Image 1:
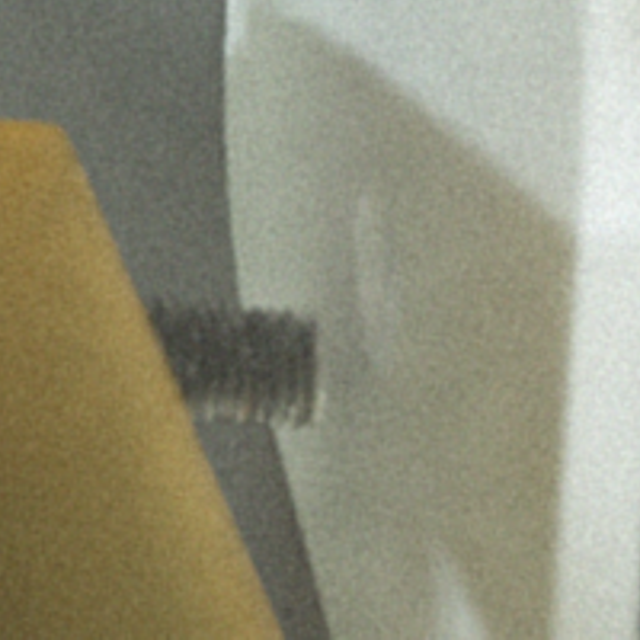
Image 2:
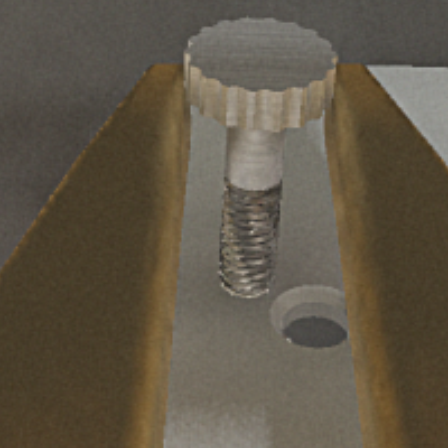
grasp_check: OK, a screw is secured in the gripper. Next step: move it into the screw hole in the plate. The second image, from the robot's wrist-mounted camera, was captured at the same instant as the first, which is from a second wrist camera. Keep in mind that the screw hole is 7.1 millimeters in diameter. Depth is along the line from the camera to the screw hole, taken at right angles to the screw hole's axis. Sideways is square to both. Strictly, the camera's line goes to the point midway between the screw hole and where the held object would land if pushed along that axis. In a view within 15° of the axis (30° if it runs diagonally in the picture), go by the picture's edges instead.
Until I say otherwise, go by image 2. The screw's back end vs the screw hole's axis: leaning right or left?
Right
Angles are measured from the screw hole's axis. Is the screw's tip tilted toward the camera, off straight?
No.
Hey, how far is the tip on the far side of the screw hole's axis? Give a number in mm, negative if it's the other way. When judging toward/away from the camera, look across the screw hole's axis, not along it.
+2
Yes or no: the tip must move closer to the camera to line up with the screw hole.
Yes
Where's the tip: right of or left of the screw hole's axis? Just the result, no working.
Left
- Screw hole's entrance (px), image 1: (376, 268)
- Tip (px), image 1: (314, 370)
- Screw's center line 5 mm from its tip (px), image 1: (226, 361)
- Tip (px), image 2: (246, 280)
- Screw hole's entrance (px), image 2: (315, 315)
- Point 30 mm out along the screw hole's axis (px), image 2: (323, 57)
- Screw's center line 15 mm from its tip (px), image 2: (254, 160)
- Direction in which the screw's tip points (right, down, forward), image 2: [-0.05, 0.91, 0.41]
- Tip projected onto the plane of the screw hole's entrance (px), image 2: (246, 299)
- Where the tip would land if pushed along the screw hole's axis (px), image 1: (359, 373)
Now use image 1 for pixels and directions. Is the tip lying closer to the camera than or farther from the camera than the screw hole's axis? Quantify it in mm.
5 mm farther
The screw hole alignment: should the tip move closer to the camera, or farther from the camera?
Closer
